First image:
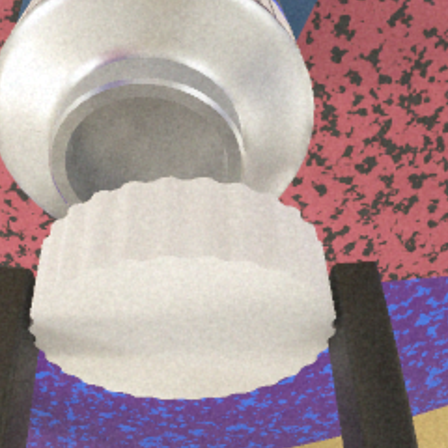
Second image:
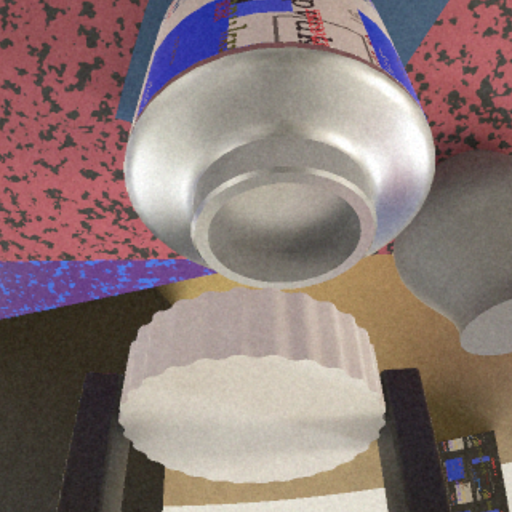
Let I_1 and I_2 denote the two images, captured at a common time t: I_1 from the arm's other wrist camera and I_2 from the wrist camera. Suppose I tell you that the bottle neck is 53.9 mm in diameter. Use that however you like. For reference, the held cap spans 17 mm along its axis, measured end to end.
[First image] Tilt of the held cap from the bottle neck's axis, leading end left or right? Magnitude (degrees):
left, 1°

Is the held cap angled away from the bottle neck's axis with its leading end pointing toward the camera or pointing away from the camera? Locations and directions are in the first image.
toward

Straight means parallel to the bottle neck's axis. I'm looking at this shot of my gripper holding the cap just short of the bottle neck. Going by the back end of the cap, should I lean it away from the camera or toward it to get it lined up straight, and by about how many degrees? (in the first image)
Toward the camera, 10°

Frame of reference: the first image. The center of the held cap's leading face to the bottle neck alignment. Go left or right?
left

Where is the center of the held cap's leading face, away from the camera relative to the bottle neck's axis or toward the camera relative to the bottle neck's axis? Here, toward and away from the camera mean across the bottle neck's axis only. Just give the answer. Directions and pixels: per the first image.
toward
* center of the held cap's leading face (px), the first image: (182, 273)
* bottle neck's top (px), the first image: (145, 168)
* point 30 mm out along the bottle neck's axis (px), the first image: (139, 245)
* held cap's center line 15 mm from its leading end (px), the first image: (182, 334)
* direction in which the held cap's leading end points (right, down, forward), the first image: [-0.01, -0.65, 0.76]
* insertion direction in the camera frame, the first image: [-0.01, -0.51, 0.86]
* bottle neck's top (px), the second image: (284, 238)
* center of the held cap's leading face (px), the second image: (252, 372)
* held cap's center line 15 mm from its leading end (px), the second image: (252, 425)
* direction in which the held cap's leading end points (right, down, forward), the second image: [-0.01, -0.65, 0.76]
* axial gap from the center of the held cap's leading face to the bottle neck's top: 41 mm
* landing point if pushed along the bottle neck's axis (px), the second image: (250, 243)
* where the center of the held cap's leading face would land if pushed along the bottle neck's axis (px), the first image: (182, 162)
